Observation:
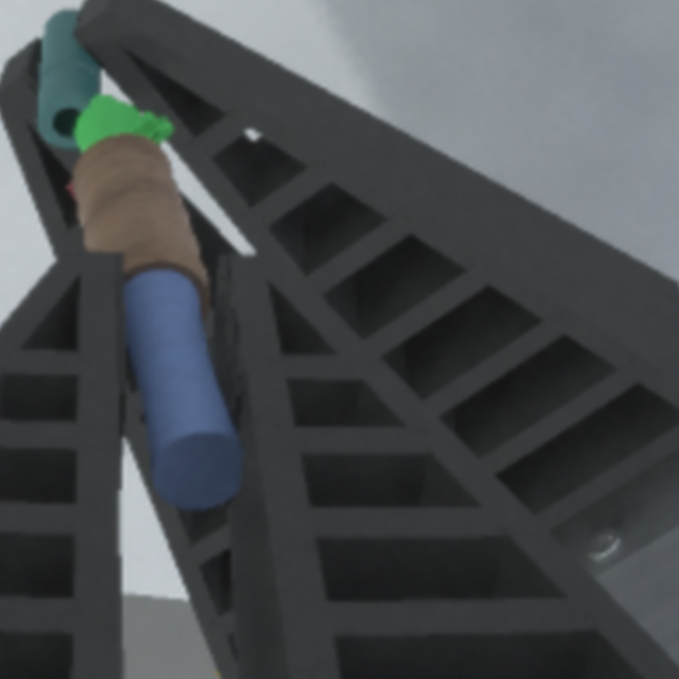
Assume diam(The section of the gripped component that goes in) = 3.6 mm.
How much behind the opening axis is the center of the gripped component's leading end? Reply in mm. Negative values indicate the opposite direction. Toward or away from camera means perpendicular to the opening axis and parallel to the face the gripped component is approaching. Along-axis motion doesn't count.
-2.5
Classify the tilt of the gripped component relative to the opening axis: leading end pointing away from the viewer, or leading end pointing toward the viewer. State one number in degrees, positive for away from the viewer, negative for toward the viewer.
4
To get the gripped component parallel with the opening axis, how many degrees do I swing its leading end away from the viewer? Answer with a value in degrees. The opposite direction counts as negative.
-4
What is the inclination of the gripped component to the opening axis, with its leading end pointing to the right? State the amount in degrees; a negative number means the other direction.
-6
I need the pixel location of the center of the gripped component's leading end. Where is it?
[103, 107]
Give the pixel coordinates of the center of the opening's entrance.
[69, 122]
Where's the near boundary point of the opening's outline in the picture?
[69, 107]
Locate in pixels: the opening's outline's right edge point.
[86, 123]
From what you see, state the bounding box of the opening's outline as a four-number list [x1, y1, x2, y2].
[51, 107, 86, 138]
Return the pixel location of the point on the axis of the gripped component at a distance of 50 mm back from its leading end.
[166, 342]
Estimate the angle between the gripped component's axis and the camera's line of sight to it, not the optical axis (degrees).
26°
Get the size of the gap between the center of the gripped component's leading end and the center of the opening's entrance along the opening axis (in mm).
0.8 mm
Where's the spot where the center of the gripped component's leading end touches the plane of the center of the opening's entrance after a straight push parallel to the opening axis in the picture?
[103, 104]
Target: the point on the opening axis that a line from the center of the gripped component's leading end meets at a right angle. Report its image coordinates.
[69, 126]
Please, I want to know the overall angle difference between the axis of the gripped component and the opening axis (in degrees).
8°
